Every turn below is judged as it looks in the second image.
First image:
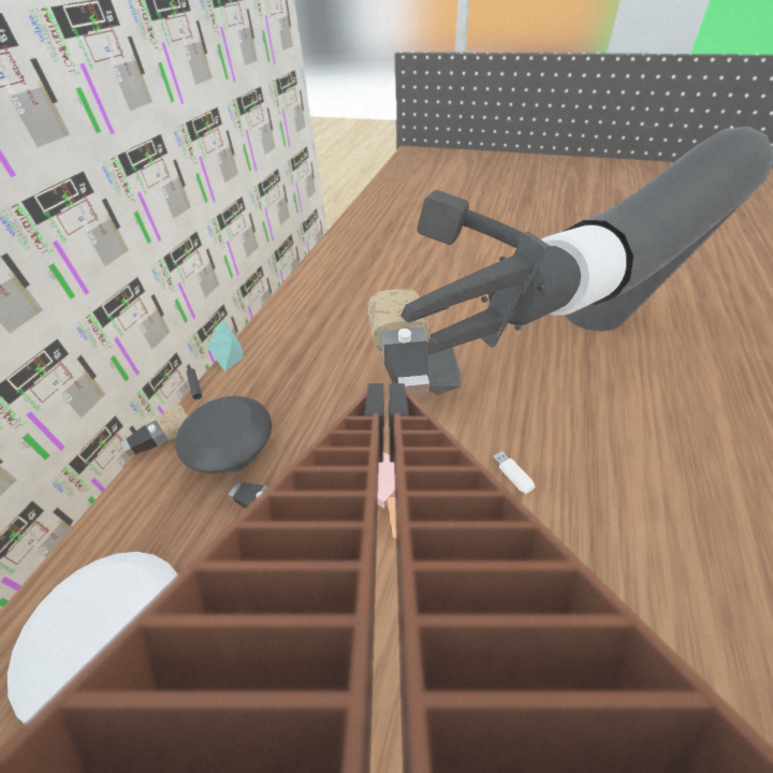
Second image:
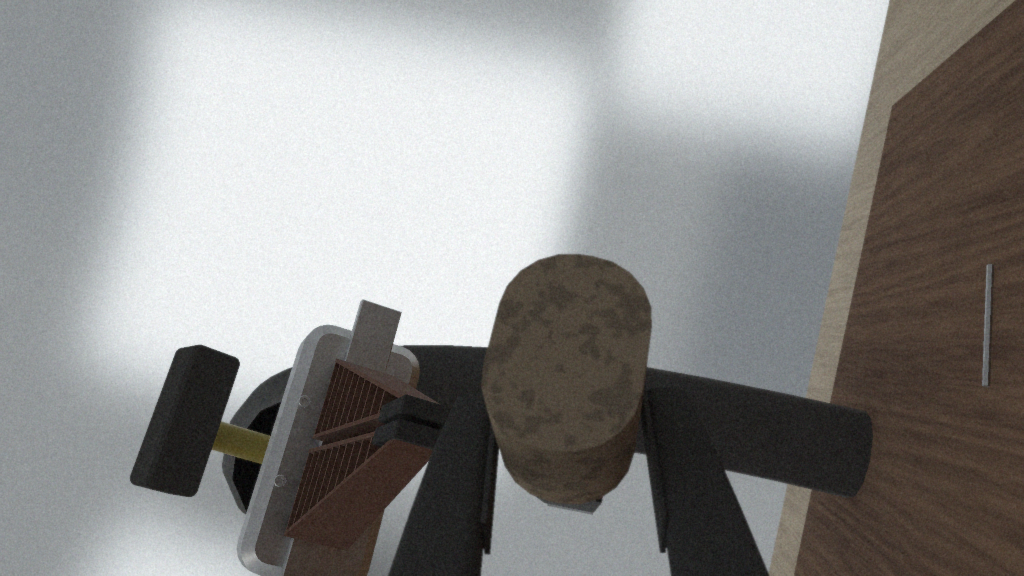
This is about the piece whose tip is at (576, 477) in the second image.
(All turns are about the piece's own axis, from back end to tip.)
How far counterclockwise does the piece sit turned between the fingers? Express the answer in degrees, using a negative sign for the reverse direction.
-12
